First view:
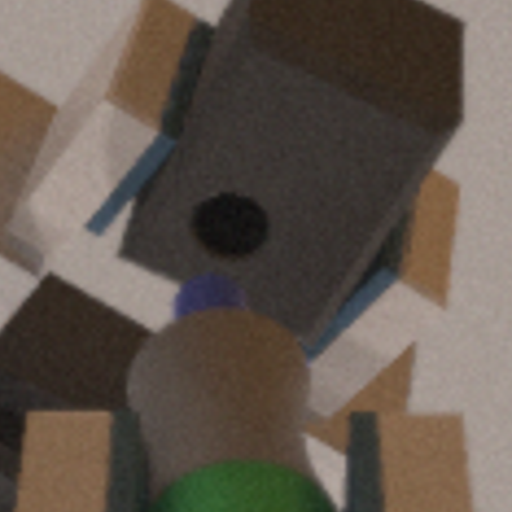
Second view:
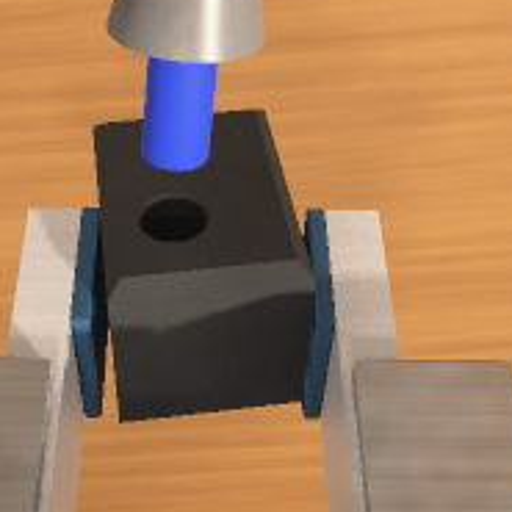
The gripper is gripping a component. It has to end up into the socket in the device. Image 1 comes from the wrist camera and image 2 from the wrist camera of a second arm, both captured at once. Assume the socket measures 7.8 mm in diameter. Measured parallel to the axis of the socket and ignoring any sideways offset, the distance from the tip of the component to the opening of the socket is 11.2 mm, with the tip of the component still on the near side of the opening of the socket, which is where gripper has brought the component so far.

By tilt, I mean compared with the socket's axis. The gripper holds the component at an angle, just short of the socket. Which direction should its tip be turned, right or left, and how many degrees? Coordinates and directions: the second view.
Right, 6 degrees
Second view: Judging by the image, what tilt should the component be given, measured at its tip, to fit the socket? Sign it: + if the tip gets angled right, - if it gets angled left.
6°
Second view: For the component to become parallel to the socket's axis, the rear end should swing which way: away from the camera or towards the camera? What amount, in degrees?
11° towards
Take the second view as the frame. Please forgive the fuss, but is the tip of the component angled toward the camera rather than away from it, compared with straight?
Yes
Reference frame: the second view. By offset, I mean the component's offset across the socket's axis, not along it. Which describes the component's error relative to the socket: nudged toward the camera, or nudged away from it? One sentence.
It's nudged toward the camera.
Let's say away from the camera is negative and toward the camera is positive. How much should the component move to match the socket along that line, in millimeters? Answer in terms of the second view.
-2 mm
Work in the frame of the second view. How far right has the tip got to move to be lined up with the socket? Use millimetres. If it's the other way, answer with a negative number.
0
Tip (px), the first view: x=209, y=305
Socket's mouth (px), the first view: x=230, y=227
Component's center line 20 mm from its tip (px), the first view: x=223, y=420
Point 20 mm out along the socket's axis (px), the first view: x=204, y=344
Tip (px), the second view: x=174, y=155
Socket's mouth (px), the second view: x=173, y=217
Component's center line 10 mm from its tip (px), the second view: x=181, y=72
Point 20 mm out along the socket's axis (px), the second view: x=167, y=79
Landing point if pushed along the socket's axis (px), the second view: x=177, y=229
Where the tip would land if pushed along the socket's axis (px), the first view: x=223, y=242
